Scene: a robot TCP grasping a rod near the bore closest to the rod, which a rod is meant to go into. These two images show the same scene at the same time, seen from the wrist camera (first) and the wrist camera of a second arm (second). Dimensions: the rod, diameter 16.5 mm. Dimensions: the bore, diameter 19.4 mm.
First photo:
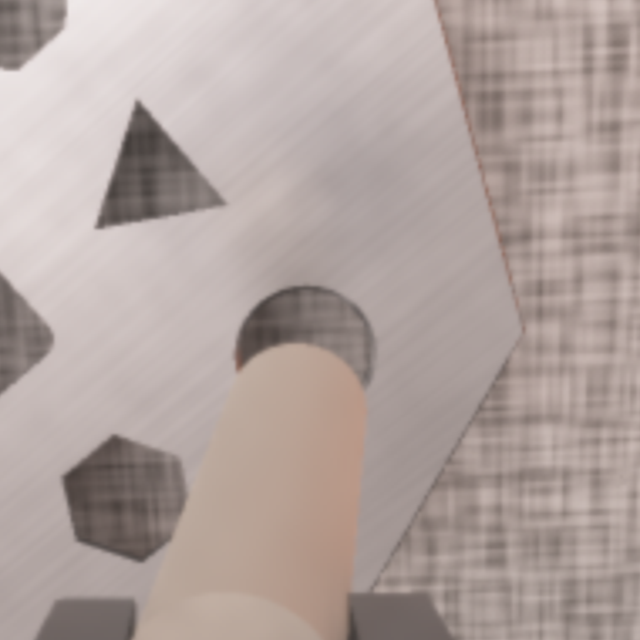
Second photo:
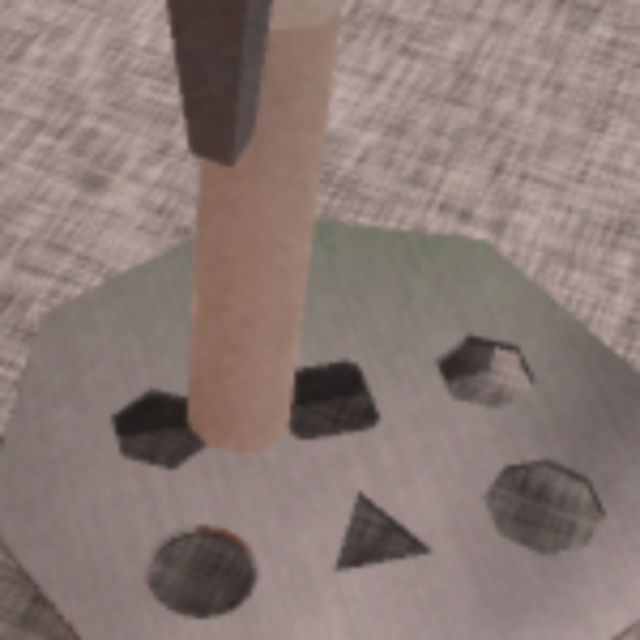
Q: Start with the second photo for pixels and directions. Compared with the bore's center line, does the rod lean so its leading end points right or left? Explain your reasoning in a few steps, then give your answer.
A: Leading end at (238, 415)
50 mm back along its center line: (261, 149)
If it were straight, that would be at (247, 167)
The difference has a component of 13.5 px right
At about 7.51 px/mm, that's 13.5 / 7.51 = 1.8 mm
Its rear end leans asin(1.8 / 50) = 2° that way, so its leading end points left
Final answer: left
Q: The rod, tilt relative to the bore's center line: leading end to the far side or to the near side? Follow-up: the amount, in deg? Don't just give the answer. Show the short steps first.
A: If it were straight, the rod would be seen about 40° from end-on
It's seen about 45° from end-on
Its rear end leans 45 - 40 = 5° to the far side, so its leading end points to the near side
Final answer: near side, 5 degrees
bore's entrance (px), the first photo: (305, 355)
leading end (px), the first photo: (296, 411)
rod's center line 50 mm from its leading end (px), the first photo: (258, 576)
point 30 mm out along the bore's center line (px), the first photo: (311, 414)
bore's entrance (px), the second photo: (202, 570)
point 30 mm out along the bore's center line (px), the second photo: (203, 471)
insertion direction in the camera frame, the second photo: [-0.01, 0.52, 0.85]
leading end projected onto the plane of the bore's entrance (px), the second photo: (231, 572)
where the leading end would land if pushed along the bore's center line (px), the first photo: (291, 321)
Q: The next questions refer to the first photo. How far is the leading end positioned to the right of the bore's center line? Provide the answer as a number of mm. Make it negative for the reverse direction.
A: -2.2
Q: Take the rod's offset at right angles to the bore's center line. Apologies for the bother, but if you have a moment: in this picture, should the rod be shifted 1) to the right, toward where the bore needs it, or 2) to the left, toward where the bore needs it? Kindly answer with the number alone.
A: 1
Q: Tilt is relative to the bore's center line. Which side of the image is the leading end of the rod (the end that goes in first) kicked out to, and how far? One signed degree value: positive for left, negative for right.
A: -5°
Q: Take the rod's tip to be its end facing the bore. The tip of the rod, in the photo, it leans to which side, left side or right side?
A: right
